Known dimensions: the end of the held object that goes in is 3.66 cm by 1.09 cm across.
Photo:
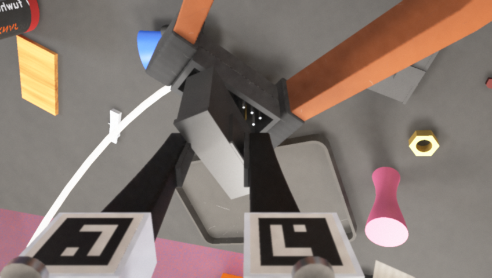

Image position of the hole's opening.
(227, 104)

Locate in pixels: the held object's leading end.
(223, 109)

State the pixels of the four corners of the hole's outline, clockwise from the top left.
(194, 67), (273, 119), (255, 136), (177, 89)

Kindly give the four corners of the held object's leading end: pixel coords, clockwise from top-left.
(186, 77), (213, 65), (255, 138), (232, 146)

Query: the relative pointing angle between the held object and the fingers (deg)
20°

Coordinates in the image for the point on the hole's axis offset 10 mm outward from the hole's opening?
(226, 121)

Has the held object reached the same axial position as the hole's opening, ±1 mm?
Yes

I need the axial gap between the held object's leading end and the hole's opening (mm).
0.5 mm

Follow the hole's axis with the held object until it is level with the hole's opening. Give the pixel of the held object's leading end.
(223, 109)

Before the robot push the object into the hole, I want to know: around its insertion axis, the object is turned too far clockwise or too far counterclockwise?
Too far clockwise

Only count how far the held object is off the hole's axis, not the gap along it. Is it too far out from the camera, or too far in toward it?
Too far out from the camera, 2.2 mm.

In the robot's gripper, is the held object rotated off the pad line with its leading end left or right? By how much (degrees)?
Left, 1°

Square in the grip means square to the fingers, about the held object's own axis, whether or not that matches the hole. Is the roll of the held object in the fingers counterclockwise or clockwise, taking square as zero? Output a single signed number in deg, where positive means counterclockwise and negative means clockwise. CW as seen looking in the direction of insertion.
24

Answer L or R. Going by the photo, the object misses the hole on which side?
L
